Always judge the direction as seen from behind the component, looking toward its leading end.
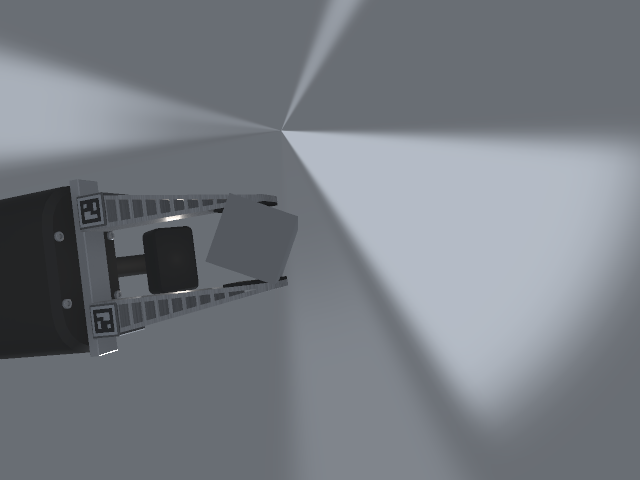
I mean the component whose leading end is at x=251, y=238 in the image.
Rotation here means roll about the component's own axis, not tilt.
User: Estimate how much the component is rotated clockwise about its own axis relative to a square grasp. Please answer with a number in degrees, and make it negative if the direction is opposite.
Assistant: -26

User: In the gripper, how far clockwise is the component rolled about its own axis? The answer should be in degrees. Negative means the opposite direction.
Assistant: -26
